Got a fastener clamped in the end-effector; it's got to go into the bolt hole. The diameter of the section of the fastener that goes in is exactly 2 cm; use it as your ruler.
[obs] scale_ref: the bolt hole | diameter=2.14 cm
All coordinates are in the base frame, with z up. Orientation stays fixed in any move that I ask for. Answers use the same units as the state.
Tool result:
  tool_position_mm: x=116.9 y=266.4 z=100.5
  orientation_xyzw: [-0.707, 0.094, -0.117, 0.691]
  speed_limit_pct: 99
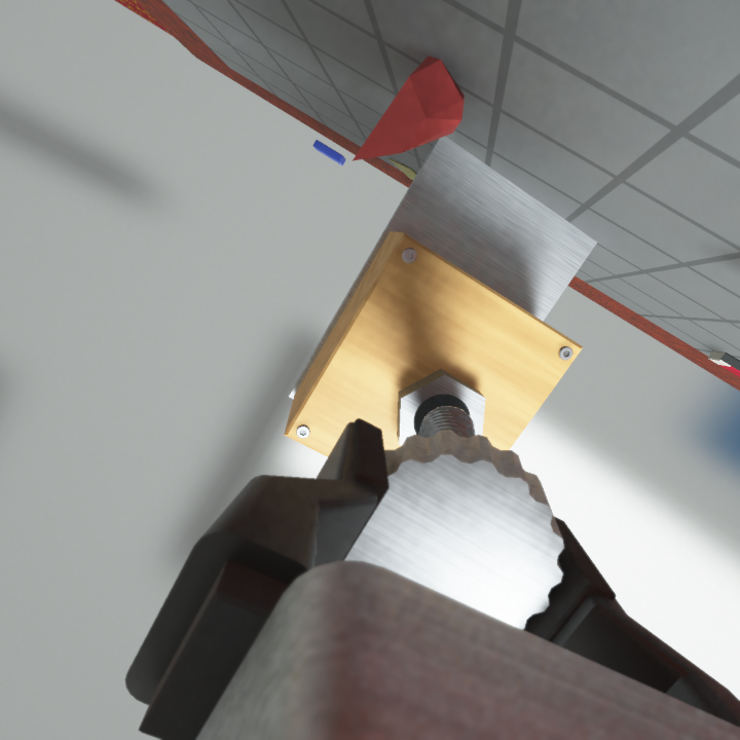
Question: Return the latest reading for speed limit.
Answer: 99%

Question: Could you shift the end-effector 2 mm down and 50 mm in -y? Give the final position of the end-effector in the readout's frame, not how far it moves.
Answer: x=116.9 y=216.4 z=98.5
